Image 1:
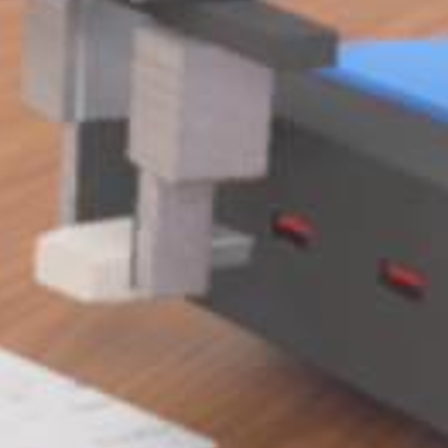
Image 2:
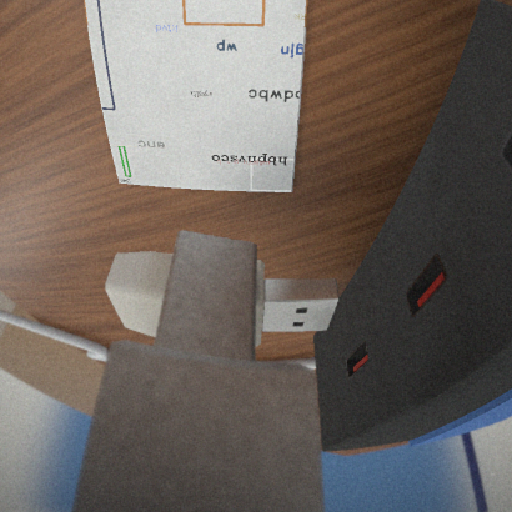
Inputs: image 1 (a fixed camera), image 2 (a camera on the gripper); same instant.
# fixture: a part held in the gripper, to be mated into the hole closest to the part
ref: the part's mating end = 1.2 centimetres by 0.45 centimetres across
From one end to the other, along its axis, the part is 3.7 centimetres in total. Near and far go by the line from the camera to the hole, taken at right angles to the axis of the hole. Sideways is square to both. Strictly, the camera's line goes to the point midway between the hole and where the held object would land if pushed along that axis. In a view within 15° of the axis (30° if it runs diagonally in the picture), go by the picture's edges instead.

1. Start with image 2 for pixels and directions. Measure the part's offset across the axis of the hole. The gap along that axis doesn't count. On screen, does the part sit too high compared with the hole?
No
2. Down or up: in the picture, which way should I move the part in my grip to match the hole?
up
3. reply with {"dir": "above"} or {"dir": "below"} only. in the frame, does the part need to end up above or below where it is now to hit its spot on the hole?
{"dir": "above"}
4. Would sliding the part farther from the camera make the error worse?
Yes
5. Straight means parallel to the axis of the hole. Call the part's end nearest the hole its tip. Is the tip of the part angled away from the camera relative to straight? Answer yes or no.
no
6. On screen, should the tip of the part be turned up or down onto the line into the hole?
down
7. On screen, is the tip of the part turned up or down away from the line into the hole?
up
